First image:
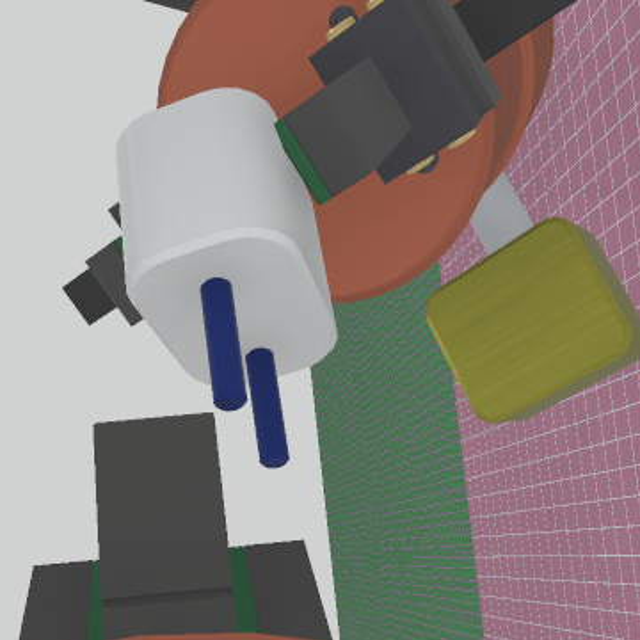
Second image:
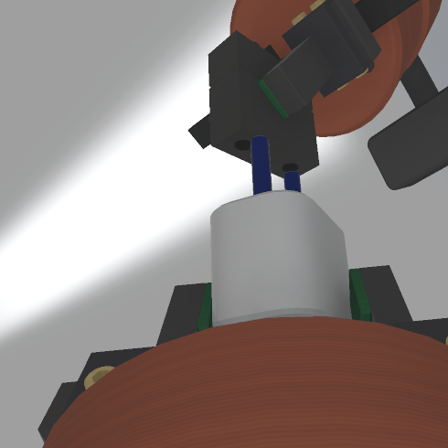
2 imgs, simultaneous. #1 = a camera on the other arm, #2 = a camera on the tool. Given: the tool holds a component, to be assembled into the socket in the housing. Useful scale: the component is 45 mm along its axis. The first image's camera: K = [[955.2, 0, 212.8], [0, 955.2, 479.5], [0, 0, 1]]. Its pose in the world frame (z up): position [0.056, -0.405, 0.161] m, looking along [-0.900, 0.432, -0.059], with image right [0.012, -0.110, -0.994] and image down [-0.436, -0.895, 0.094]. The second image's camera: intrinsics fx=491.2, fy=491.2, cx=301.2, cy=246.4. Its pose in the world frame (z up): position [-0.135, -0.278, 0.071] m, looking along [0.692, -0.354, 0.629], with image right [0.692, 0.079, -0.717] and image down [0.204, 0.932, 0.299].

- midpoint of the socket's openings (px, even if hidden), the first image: [163, 480]
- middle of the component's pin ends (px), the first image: [254, 435]
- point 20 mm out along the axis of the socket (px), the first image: [152, 342]
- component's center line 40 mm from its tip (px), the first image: [222, 207]
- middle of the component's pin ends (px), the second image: [276, 157]
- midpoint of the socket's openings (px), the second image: [267, 156]
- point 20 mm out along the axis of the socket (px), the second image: [272, 218]
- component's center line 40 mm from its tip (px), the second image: [288, 310]
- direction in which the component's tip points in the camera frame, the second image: [-0.08, -0.93, 0.36]
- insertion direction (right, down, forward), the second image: [-0.09, -0.93, 0.36]
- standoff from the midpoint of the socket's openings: 1.0 cm
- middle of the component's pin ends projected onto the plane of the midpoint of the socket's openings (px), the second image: [273, 124]
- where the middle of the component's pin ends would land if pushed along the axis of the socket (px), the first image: [263, 504]
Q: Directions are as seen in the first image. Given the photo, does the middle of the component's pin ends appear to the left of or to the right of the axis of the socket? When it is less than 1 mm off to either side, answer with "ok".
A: right
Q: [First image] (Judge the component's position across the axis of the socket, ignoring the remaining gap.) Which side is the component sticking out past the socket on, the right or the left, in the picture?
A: right
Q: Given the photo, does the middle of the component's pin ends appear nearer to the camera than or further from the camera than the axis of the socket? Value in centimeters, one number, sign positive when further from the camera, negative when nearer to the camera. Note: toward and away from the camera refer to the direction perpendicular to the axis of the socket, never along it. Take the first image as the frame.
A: 1.0
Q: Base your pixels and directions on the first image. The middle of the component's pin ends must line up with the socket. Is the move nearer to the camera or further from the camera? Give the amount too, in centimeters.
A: nearer, 1.0 cm
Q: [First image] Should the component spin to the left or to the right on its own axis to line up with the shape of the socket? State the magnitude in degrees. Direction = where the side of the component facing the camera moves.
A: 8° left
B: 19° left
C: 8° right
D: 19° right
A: D
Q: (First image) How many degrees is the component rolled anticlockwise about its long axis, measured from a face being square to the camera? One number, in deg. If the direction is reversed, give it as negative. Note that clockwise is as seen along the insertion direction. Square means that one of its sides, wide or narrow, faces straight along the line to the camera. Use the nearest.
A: -15
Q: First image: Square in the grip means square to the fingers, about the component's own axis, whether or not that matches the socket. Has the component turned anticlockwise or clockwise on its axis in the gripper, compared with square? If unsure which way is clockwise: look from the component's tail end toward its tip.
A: anticlockwise
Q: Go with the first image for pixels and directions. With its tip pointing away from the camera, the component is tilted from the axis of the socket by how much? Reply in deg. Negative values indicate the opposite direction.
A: 0
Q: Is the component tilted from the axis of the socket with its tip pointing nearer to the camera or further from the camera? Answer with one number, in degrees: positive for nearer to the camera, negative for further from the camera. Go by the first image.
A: 0
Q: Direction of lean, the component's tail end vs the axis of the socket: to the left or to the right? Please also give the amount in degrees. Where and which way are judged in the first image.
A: 0°
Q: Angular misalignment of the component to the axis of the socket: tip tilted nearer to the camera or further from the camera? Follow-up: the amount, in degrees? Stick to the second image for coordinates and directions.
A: 0°
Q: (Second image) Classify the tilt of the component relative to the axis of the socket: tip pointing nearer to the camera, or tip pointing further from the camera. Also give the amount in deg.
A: 0°
